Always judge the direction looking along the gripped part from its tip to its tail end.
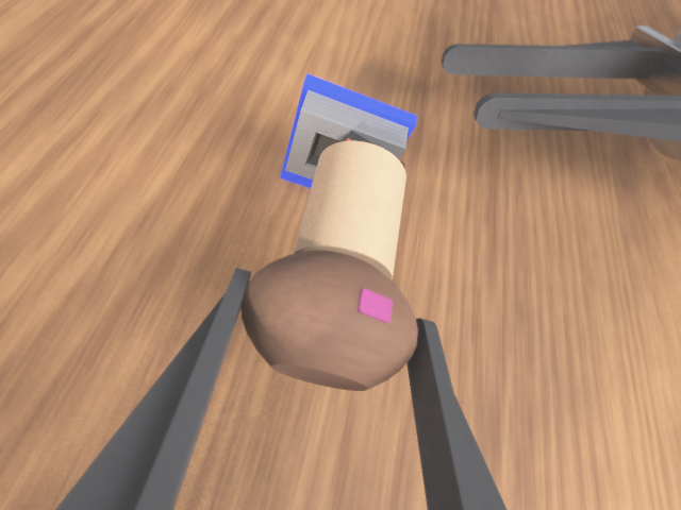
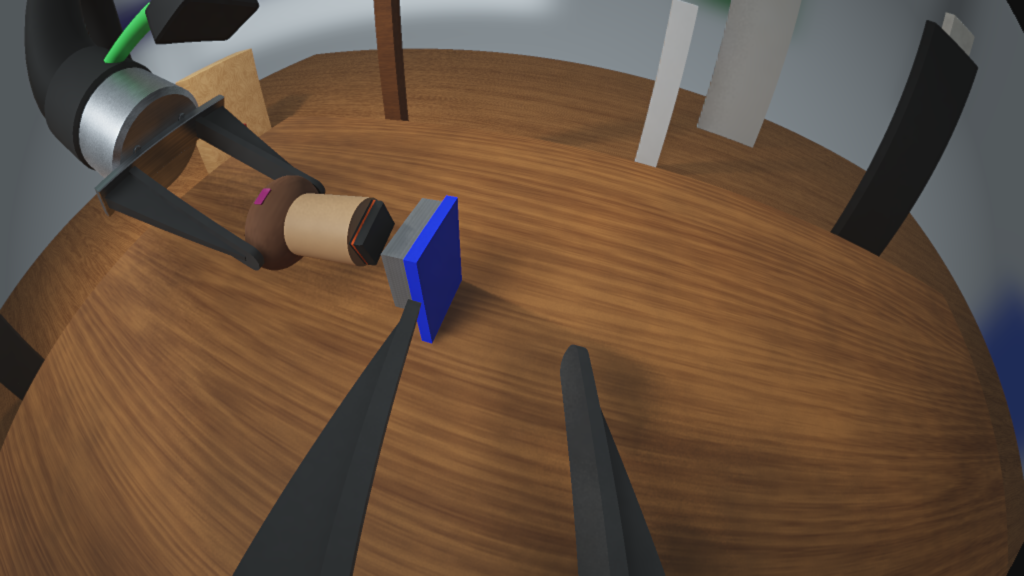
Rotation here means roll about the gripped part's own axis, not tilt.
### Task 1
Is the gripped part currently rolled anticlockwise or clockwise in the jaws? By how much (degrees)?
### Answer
Anticlockwise, 16 degrees
